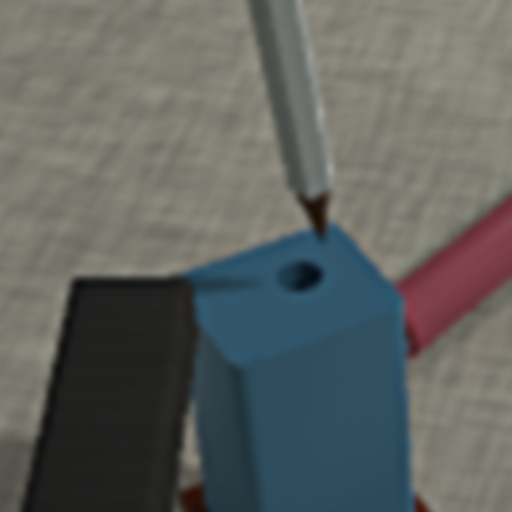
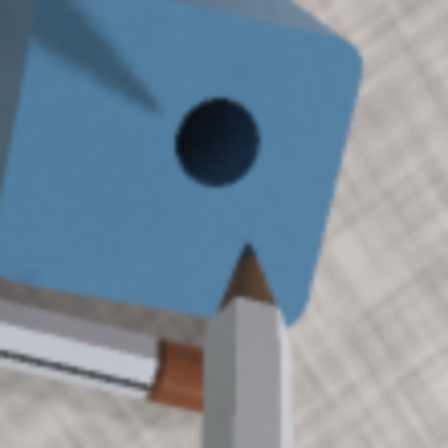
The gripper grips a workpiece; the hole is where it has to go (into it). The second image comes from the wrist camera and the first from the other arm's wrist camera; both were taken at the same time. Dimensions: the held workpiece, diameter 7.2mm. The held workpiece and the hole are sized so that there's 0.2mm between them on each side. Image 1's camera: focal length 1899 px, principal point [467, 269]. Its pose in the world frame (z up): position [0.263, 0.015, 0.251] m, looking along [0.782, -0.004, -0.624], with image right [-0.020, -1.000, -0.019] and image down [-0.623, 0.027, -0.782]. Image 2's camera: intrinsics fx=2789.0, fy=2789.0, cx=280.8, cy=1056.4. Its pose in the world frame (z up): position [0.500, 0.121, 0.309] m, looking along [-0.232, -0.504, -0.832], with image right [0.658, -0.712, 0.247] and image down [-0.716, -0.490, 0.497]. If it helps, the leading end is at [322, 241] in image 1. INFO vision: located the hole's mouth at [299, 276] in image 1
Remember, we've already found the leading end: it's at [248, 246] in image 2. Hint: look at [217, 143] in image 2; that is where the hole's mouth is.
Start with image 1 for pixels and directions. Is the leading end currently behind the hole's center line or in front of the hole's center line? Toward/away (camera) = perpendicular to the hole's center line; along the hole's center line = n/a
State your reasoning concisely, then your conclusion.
Image 1: leading end at [322, 241], hole at [299, 276]
Image 2: leading end at [248, 246], hole at [217, 143]
Let g be the gap along the axis, d the offset away from image 1's camera, and s the offset to the right in image 1
s ≈ 4.0 mm
In image 1 it looks 5.0 mm out along the axis: 0.78 g + 0.62 d - 0.01 s = 5.0
In image 2 it looks 4.4 mm across the axis (down is positive): -0.99 d - 0.14 s = 4.4
Solving: g = 10.4 mm, d = -5.0 mm
=> in front
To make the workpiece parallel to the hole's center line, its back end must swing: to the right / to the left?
right
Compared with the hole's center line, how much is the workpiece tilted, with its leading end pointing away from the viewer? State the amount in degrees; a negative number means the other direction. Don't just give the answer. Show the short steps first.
If it were straight, the workpiece would be seen about 53° from end-on
It's seen about 35° from end-on
Its back end leans 53 - 35 = 18° toward the viewer, so its leading end points away from the viewer
=> 18
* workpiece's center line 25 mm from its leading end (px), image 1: [302, 141]
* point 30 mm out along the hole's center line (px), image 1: [284, 118]
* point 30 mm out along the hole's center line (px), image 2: [304, 228]
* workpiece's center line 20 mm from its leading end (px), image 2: [247, 359]
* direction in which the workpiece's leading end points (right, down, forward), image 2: [-0.01, -0.67, 0.74]
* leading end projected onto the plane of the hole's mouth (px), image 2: [220, 216]
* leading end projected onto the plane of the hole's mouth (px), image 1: [327, 294]
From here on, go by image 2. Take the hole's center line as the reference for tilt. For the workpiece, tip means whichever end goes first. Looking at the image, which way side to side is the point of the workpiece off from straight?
Right
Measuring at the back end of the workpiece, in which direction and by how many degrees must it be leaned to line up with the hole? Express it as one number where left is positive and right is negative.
-14°
